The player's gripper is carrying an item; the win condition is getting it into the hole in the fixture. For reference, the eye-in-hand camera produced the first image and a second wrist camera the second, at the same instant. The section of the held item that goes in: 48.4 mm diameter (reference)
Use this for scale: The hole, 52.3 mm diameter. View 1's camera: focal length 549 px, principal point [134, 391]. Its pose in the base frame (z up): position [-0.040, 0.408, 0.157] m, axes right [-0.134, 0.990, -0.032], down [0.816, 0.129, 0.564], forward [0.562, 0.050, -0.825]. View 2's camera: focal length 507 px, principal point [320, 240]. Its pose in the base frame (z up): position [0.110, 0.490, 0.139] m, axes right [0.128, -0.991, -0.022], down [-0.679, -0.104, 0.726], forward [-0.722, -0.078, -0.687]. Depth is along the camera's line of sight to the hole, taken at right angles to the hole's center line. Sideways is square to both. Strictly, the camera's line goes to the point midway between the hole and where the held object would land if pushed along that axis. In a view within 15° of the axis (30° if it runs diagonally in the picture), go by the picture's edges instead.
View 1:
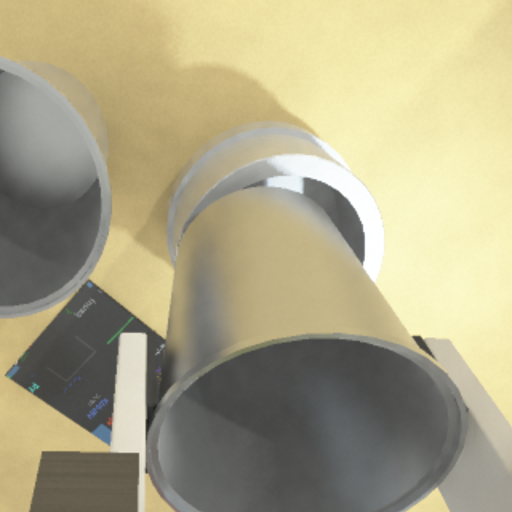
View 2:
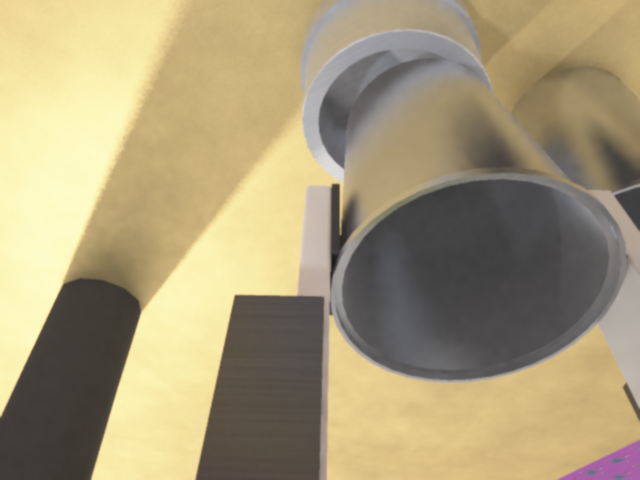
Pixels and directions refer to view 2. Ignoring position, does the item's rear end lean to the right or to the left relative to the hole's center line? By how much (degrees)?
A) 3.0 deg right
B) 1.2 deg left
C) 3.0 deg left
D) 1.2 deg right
A
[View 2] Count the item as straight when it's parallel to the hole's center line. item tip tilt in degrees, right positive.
-3.0
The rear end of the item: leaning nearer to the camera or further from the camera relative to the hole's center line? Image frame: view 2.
nearer
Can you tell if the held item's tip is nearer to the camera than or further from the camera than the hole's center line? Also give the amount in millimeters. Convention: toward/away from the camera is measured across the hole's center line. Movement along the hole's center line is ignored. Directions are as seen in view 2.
further, 3 mm
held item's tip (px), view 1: [255, 265]
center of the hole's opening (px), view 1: [278, 264]
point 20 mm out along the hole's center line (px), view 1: [291, 291]
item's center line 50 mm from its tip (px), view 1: [279, 372]
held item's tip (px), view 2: [419, 131]
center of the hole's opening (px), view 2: [396, 123]
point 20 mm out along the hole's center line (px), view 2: [401, 160]
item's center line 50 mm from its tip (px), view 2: [449, 221]
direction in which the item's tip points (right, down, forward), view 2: [0.00, -0.63, 0.78]
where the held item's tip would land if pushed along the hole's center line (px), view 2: [418, 125]
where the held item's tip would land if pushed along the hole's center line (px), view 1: [253, 261]
